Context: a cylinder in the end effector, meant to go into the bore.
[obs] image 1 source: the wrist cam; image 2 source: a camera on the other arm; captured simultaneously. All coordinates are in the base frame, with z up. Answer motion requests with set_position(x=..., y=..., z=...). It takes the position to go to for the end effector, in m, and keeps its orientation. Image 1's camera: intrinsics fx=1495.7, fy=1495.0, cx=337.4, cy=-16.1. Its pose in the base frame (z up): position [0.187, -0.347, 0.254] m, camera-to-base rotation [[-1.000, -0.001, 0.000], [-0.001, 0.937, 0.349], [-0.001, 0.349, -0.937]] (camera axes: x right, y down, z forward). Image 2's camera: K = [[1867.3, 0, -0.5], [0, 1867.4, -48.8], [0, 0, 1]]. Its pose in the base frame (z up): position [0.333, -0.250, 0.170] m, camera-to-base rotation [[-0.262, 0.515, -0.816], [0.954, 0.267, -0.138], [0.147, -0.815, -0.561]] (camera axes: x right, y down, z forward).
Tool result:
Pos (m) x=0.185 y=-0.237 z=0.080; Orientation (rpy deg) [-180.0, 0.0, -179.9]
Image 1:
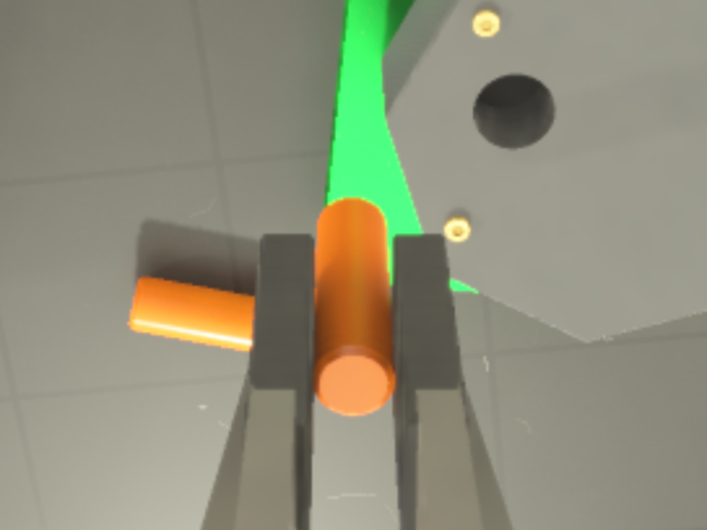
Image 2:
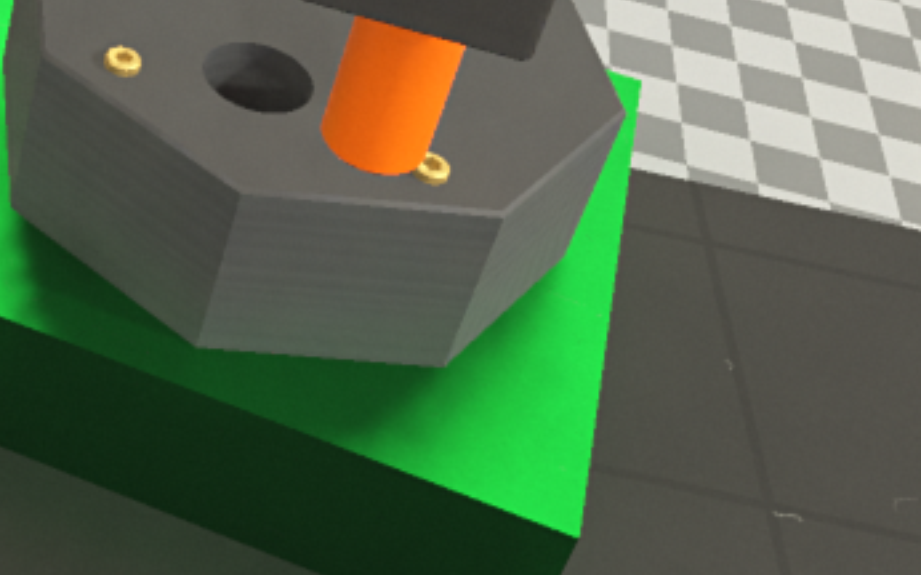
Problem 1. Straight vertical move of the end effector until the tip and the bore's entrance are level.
set_position(x=0.185, y=-0.237, z=0.066)
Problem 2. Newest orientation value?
[-180.0, 0.0, -179.9]
